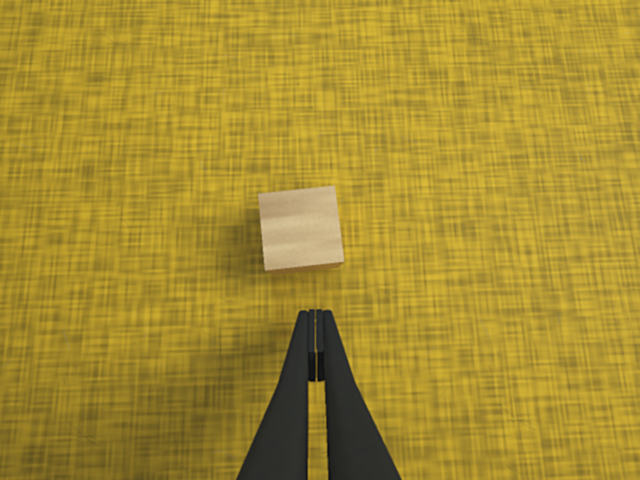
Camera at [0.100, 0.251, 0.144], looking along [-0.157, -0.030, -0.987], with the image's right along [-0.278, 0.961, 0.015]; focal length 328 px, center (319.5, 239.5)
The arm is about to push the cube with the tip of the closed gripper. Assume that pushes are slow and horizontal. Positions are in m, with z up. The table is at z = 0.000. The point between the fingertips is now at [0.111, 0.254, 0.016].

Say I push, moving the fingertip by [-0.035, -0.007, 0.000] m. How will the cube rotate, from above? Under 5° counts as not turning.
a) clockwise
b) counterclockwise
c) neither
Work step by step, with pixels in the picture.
The push goes from [315, 323] to [322, 231].
In the picture, it goes mostly up.
The center of mass is at [302, 234].
The push's line passes right of the center of mass.
Pushing up, right of the center of mass, turns it counterclockwise.
Answer: b
